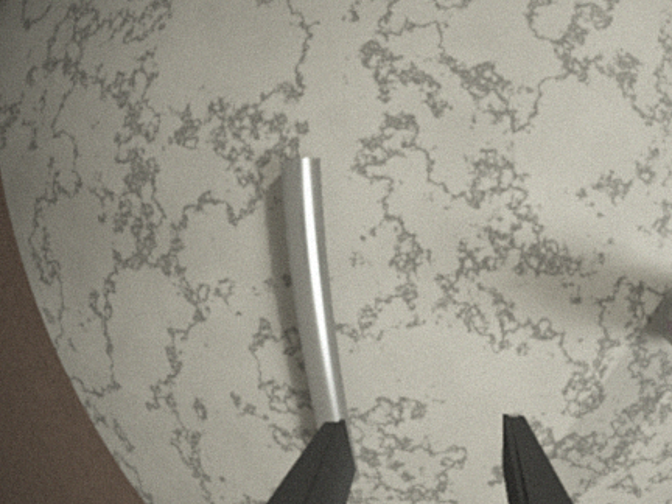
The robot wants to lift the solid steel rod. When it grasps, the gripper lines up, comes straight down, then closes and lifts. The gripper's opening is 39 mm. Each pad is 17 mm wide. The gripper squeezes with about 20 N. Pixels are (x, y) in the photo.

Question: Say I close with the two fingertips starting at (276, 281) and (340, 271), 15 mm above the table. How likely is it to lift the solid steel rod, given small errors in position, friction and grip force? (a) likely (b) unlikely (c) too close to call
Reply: b
